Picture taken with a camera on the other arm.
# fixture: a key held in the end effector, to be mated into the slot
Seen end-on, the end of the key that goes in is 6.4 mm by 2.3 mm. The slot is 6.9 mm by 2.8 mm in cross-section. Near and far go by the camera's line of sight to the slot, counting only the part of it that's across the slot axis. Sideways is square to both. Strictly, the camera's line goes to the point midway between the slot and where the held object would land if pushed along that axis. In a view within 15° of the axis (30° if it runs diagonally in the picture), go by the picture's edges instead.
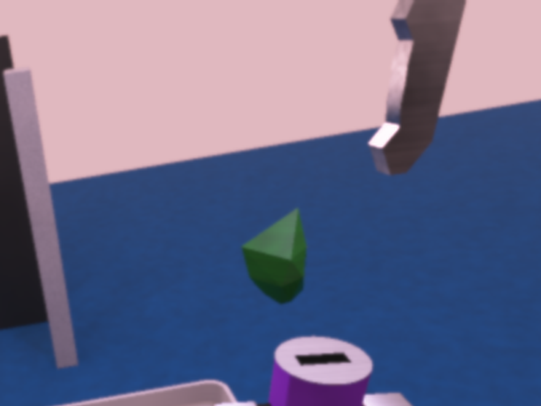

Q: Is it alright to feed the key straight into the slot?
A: Not yet. Turn the key 10 degrees clockwise, as seen from its rear end. Shift the key 3 mm left and 1 mm away from the camera. Then push it straight in.

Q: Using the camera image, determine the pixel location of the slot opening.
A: x=322, y=359

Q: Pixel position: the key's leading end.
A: x=391, y=172

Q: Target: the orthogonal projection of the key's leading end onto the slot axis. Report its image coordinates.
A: x=360, y=167

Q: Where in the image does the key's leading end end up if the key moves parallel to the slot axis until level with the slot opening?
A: x=346, y=368
